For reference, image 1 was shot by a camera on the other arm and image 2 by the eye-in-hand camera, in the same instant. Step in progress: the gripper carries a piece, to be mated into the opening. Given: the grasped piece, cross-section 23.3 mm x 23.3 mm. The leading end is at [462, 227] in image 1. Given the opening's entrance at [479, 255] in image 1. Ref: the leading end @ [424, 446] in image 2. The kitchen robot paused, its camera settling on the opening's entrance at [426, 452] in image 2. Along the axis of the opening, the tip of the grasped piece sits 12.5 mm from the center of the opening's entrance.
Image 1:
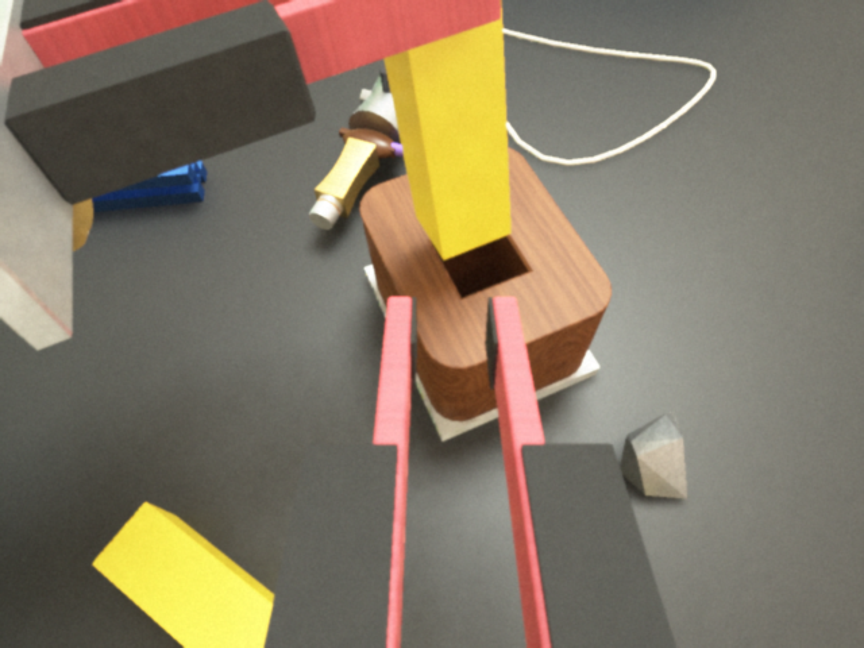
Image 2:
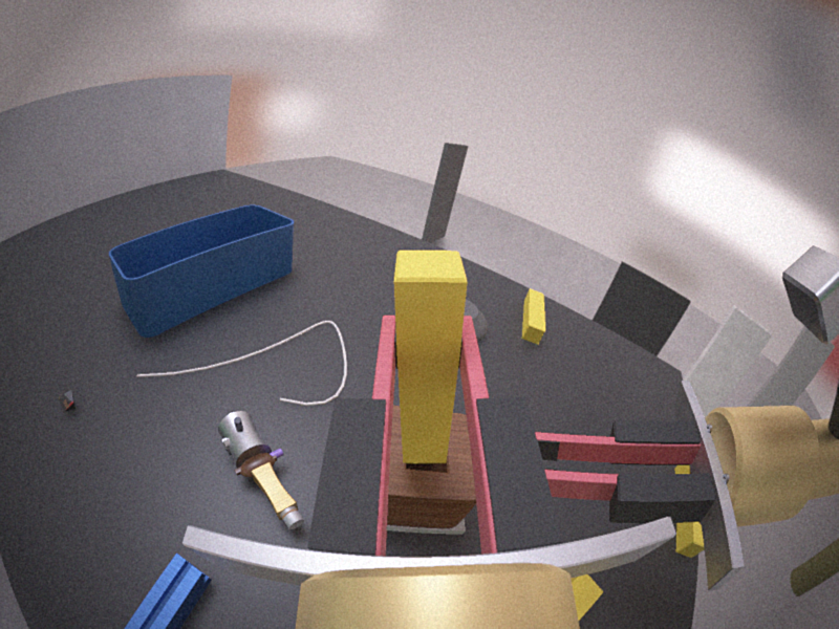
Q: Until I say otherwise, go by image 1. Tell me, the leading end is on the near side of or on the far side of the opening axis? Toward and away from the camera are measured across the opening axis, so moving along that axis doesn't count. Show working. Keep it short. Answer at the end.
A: Image 1: leading end at [462, 227], opening at [479, 255]
Image 2: leading end at [424, 446], opening at [426, 452]
Let g be the gap along the axis, d the offset away from image 1's camera, and s the offset to the right in image 1
s ≈ -5.9 mm
In image 1 it looks 8.8 mm out along the axis: 0.58 g + 0.81 d + 0.02 s = 8.8
In image 2 it looks -2.7 mm across the axis (right is positive): -0.99 d + 0.11 s = -2.7
Solving: g = 12.5 mm, d = 2.1 mm
Final answer: far side
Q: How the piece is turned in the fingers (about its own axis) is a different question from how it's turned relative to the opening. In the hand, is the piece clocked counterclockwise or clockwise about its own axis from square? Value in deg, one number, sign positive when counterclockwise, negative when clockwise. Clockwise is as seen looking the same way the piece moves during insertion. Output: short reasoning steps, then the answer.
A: Across its leading end, its midline runs from [432, 238] to [491, 216]
Square in the fingers, that would run from [432, 238] to [491, 216]
So it's rolled about 0°
Final answer: 0
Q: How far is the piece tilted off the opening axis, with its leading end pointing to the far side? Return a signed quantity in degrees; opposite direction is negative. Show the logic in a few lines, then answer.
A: If it were straight, the piece would be seen about 38° from end-on
It's seen about 49° from end-on
Its back end leans 49 - 38 = 11° to the far side, so its leading end points to the near side
Final answer: -11
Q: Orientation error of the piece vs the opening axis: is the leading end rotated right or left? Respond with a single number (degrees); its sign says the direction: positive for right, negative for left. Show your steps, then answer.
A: Leading end at [462, 227]
50 mm back along its center line: [444, 82]
If it were straight, that would be at [463, 102]
The difference has a component of 21.0 px left
At about 3.92 px/mm, that's 21.0 / 3.92 = 5.4 mm
Its back end leans asin(5.4 / 50) = 6° that way, so its leading end points right
Final answer: 6
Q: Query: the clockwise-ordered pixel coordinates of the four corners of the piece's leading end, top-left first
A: [420, 220], [478, 198], [506, 234], [445, 259]
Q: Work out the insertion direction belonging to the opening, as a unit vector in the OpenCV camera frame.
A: [0.04, 0.48, 0.88]
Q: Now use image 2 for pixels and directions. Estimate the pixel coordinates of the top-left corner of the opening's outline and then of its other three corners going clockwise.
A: [406, 433], [445, 437], [448, 471], [405, 468]
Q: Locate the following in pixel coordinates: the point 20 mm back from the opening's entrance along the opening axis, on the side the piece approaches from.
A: [434, 433]
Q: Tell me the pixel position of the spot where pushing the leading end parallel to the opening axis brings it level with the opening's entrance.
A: [419, 457]
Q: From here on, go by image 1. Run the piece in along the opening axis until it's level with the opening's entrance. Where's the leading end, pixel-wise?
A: [462, 250]
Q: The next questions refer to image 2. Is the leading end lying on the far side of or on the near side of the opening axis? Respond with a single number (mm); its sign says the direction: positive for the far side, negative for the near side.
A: -5.6
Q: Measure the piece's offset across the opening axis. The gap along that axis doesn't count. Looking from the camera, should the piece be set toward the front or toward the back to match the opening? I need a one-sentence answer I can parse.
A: It should be set toward the back.
